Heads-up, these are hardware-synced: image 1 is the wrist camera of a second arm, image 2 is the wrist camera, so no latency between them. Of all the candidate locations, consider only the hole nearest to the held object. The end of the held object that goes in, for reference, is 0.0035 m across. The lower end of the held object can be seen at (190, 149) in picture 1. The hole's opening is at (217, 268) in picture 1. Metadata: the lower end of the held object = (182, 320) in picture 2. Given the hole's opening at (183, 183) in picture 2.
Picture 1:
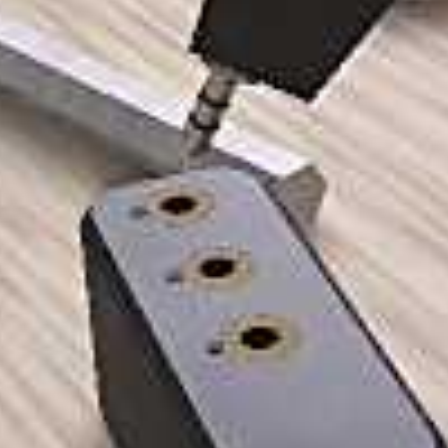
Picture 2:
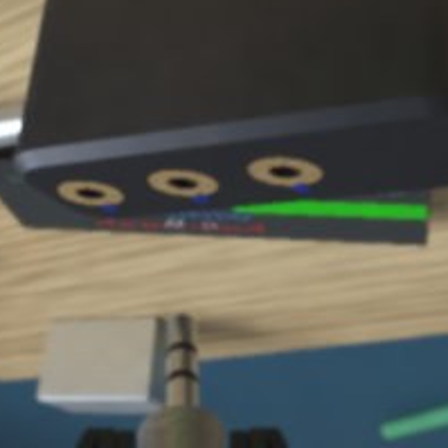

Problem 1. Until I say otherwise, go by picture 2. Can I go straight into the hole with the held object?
No. Swing the held object's tail end 4° left and 26° away from the camera, pivoting on its leading end. Shift the held object 1.4 mm left and 1.5 mm toward the camera. Then guide it straight in.
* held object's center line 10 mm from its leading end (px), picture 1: (222, 81)
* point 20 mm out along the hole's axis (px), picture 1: (204, 111)
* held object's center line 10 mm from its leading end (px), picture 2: (182, 398)
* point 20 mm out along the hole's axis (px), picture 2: (167, 353)
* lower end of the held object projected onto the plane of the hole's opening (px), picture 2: (193, 188)
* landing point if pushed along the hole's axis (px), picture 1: (201, 274)
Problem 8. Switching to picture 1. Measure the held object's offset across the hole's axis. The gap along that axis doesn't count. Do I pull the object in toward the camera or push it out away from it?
Push it out away from the camera, 1.0 mm.
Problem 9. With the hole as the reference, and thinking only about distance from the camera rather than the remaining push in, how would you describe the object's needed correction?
Further from the camera
